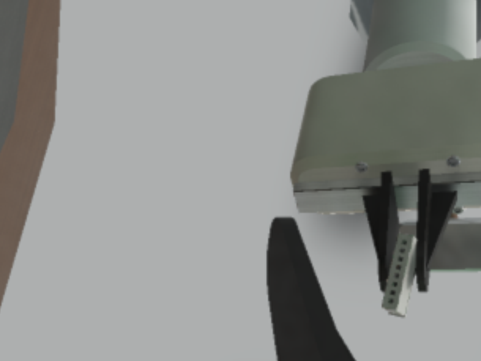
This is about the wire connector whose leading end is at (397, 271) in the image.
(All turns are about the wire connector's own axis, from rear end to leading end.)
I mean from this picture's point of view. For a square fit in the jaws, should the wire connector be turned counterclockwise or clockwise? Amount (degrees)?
13° counterclockwise
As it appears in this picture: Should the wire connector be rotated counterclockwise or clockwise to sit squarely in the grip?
Counterclockwise
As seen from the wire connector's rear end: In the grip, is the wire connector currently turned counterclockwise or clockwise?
Counterclockwise
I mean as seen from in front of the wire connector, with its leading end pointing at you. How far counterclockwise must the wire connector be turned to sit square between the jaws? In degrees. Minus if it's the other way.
13
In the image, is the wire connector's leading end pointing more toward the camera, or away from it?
Toward
